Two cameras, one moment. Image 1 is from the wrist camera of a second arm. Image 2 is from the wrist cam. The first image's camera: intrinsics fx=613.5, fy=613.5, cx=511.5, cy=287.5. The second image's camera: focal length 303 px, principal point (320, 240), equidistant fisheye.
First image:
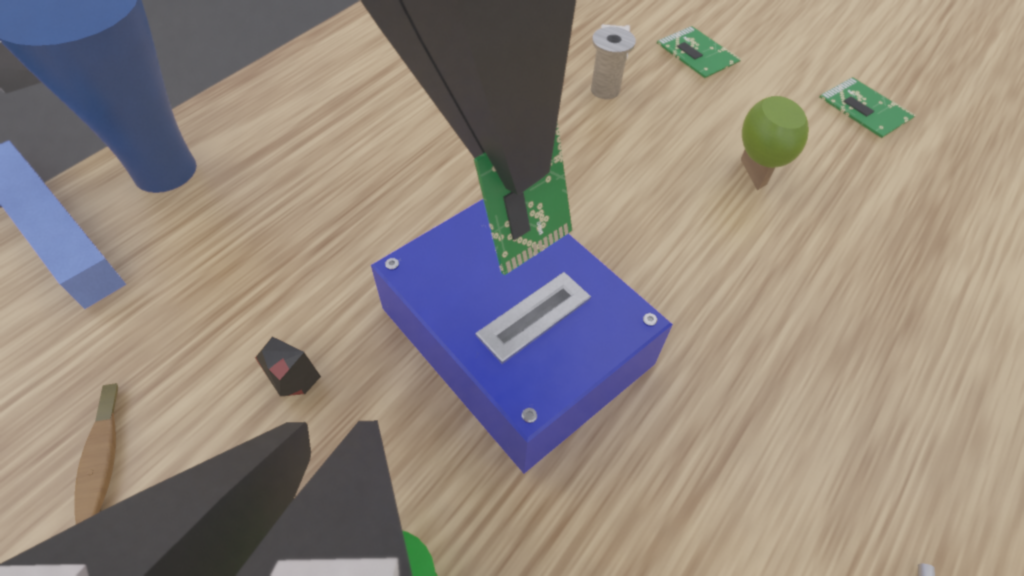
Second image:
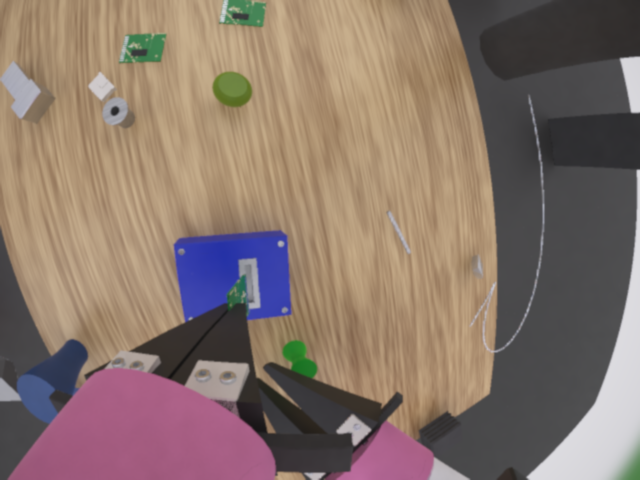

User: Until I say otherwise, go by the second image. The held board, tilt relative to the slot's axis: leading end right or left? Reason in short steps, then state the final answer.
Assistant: Leading end at (246, 293)
10 mm back along its center line: (242, 299)
If it were straight, that would be at (247, 299)
The difference has a component of 4.9 px left
At about 1.63 px/mm, that's 4.9 / 1.63 = 3.0 mm
Its back end leans asin(3.0 / 10) = 17° that way, so its leading end points right
Final answer: right
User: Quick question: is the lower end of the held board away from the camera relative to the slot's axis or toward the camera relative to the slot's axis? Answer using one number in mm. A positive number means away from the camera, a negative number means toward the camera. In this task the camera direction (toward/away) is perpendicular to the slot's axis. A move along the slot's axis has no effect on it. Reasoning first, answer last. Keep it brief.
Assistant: The second image: leading end at (246, 293), slot at (249, 284)
The first image: leading end at (537, 251), slot at (534, 313)
Let g be the gap along the axis, d the offset away from the second image's camera, and s the offset to the right in the second image
s ≈ -3.5 mm
In the second image it looks 4.9 mm out along the axis: 0.32 g + 0.95 d + 0.02 s = 4.9
In the first image it looks 18.0 mm out along the axis: 0.54 g - 0.68 d - 0.49 s = 18.0
Solving: g = 25.8 mm, d = -3.5 mm
Final answer: -3.5
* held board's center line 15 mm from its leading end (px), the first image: (530, 209)
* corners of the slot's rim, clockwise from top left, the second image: (245, 265), (250, 265), (253, 302), (248, 303)
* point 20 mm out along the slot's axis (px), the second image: (252, 294)
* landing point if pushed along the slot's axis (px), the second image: (243, 281)
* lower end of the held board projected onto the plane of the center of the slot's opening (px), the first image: (533, 300)
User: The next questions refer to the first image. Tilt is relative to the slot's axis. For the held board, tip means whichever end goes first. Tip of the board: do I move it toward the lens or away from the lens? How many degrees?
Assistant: Away from the lens, 13°
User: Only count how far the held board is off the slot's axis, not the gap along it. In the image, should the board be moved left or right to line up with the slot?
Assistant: Right
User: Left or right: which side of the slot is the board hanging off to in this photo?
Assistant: left
